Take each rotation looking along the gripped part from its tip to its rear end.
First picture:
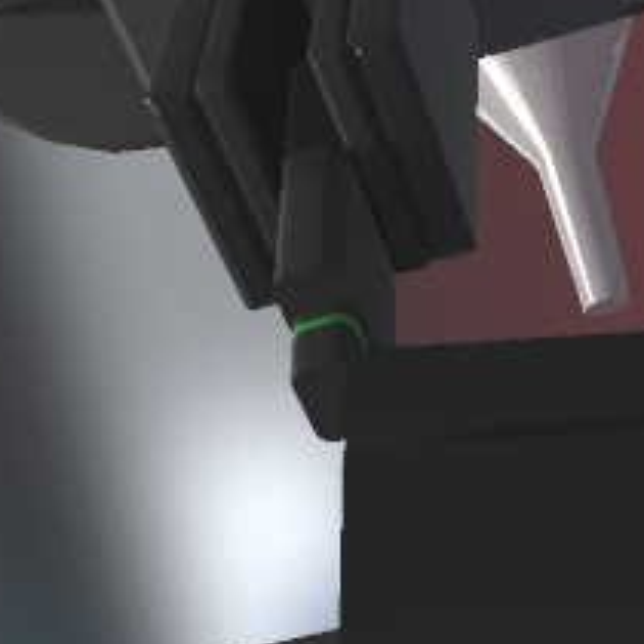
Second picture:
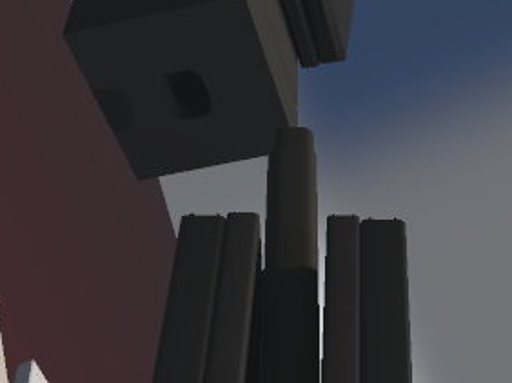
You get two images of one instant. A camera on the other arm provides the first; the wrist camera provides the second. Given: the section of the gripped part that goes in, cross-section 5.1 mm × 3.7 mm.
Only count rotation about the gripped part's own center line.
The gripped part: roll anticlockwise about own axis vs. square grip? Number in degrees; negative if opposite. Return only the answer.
0
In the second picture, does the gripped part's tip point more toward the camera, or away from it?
Away
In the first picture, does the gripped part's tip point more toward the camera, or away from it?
Toward
